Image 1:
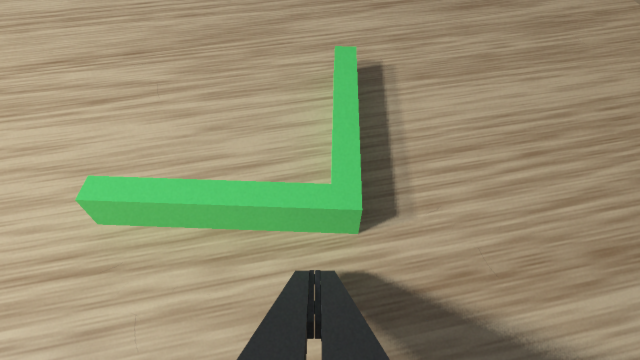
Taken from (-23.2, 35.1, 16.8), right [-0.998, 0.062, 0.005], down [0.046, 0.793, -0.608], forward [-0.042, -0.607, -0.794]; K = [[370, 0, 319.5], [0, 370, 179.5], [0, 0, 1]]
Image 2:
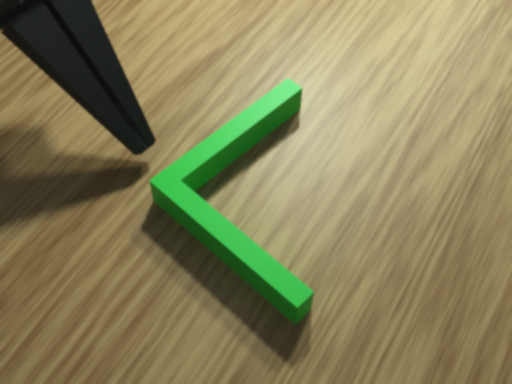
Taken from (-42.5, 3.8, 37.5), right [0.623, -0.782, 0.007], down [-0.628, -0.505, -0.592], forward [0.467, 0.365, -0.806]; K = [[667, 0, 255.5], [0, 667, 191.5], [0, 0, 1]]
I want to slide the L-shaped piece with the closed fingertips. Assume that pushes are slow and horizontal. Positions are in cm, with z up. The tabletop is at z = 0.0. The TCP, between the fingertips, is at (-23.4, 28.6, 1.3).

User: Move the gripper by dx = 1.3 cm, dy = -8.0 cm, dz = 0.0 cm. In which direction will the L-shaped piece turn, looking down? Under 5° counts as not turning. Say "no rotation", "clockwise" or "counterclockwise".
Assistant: no rotation

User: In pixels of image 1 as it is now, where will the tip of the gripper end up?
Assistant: (283, 145)

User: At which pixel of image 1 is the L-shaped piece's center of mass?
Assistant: (286, 160)

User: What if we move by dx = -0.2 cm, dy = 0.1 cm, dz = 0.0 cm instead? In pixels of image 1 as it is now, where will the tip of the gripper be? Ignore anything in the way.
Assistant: (318, 277)

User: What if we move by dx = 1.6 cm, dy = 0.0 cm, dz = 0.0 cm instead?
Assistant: (279, 278)

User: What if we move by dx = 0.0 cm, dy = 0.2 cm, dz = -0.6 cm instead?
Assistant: (315, 285)

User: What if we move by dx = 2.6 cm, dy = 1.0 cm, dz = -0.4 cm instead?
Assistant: (255, 304)
